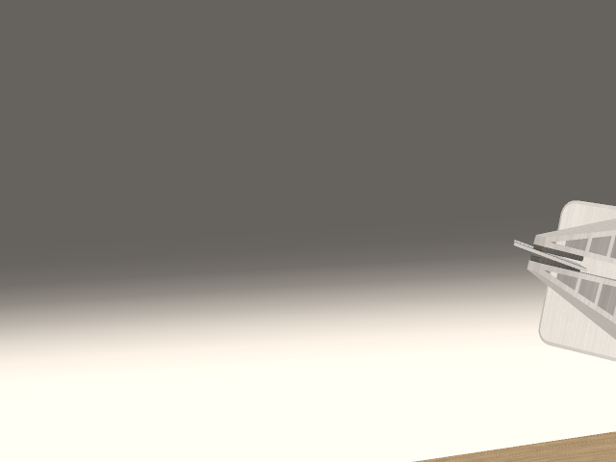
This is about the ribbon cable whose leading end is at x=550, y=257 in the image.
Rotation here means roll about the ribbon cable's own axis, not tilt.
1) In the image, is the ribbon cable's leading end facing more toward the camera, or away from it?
toward
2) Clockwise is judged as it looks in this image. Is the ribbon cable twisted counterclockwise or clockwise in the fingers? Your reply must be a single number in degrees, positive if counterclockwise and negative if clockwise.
-6
